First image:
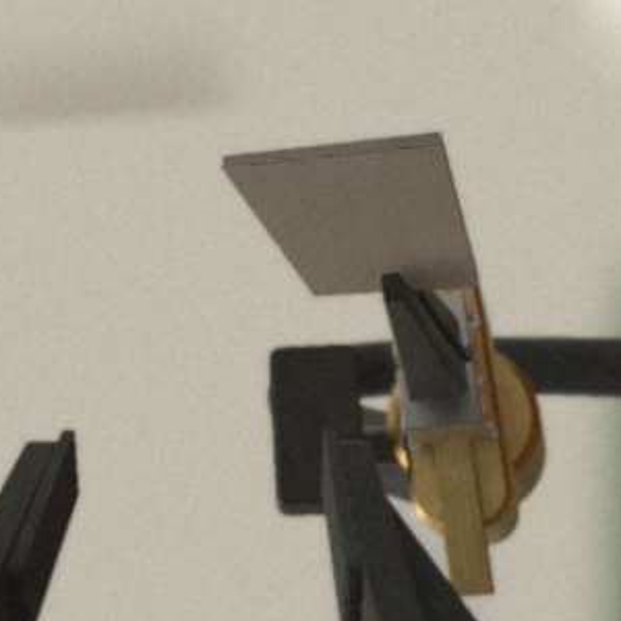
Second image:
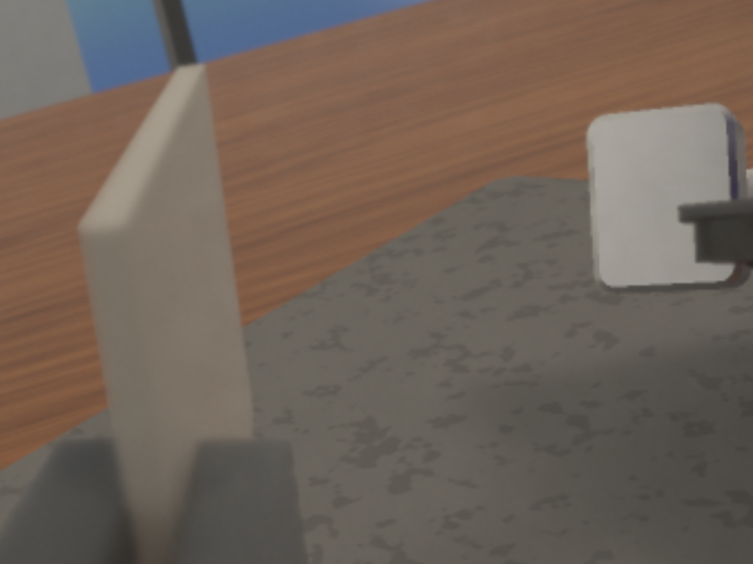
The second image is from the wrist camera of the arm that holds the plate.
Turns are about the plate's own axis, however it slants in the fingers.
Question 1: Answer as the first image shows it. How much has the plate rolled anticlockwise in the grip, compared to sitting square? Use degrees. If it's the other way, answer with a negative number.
-7

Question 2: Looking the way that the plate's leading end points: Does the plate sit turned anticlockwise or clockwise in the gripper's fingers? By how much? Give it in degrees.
7° anticlockwise

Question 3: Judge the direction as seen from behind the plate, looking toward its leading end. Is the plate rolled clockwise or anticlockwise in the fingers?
anticlockwise

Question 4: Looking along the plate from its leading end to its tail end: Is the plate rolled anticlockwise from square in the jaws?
no
